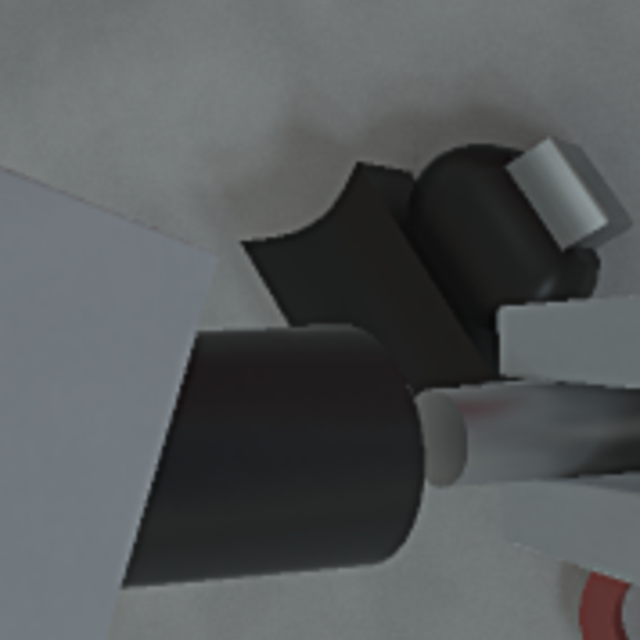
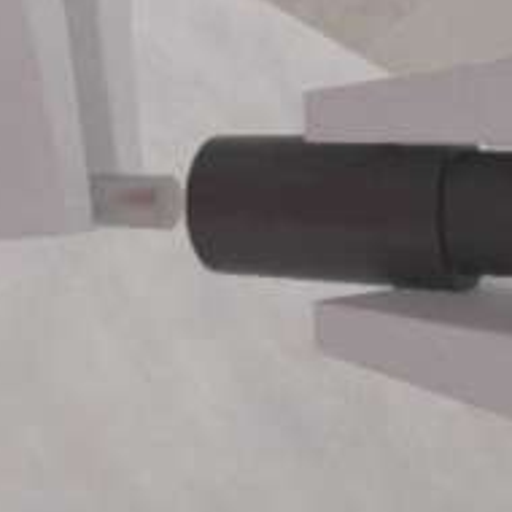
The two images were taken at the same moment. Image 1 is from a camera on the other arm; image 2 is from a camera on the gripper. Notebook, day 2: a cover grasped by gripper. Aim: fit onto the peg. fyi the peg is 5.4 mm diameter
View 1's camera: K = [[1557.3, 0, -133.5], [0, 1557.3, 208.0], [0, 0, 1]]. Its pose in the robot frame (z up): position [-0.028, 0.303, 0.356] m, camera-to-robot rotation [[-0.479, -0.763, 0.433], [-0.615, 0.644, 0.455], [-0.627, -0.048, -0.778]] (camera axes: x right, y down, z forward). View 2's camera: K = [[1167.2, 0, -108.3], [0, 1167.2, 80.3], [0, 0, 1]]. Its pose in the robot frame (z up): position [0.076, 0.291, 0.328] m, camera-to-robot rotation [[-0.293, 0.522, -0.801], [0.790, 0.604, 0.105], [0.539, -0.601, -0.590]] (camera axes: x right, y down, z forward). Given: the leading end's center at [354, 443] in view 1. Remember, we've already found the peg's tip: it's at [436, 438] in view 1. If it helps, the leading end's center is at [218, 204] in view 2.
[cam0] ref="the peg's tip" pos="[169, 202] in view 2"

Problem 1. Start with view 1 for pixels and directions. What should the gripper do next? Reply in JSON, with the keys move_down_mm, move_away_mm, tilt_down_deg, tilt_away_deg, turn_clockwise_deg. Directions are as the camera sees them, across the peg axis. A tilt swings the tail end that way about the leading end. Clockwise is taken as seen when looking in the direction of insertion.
{"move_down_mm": 0.0, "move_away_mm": 0.0, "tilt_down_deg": 0, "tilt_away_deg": 0, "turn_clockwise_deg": 0}
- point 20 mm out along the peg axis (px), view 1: [103, 460]
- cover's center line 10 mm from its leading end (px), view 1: [188, 455]
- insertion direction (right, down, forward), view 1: [0.96, -0.02, 0.29]
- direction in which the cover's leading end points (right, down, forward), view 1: [0.96, -0.02, 0.29]
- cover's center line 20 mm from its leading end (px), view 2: [442, 211]
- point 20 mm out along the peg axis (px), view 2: [378, 209]
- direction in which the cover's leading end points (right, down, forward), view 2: [-0.72, 0.04, 0.69]
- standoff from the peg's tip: 5 mm
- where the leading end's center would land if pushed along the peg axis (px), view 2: [169, 202]
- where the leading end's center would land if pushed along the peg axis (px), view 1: [436, 438]
